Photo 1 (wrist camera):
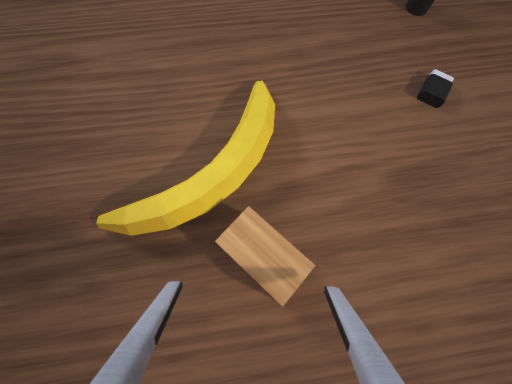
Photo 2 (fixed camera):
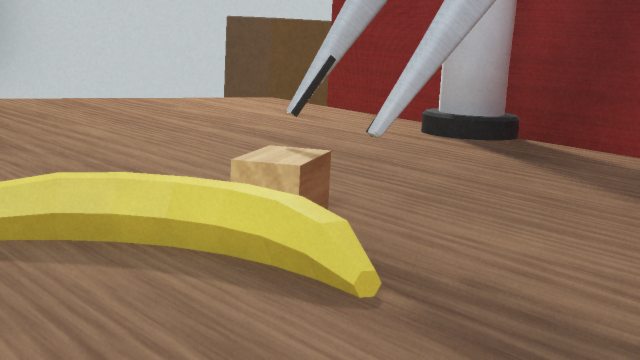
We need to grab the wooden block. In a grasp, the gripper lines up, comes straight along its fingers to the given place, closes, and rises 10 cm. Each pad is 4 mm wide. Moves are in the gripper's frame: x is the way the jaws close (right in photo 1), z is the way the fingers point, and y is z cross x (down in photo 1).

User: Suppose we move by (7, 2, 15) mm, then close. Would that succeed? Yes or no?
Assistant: No

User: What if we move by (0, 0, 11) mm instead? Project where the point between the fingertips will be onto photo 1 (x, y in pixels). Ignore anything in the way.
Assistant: (253, 274)

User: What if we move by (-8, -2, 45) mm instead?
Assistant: (243, 243)

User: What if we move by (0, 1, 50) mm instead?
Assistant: (254, 244)

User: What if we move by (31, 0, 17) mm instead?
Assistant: (303, 270)
